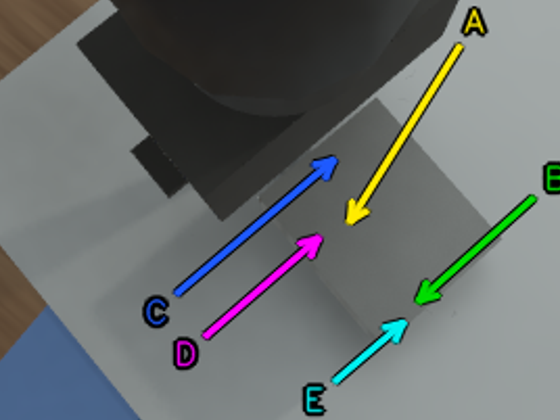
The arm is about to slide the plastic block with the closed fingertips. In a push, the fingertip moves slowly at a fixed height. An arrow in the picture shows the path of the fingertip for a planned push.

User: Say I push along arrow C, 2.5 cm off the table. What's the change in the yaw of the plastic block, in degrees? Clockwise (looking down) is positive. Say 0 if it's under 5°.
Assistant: 33
